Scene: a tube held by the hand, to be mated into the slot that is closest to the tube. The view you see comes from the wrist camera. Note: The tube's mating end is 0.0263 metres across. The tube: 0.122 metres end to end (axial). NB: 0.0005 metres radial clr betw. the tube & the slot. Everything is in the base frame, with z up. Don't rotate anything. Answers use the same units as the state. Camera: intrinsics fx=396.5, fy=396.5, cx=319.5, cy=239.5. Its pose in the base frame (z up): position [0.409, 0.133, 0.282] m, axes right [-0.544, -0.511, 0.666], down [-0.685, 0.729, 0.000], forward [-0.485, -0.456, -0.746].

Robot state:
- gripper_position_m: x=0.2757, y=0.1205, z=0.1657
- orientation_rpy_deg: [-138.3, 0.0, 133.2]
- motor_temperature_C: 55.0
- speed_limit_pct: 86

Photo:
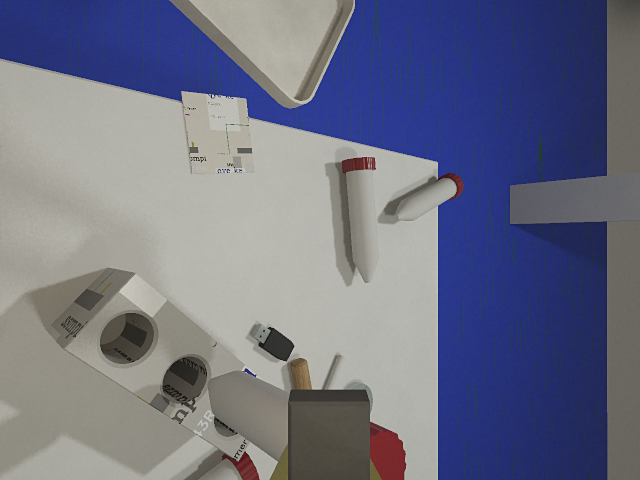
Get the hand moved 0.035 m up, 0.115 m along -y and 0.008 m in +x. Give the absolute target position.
x=0.2837, y=0.0055, z=0.2007
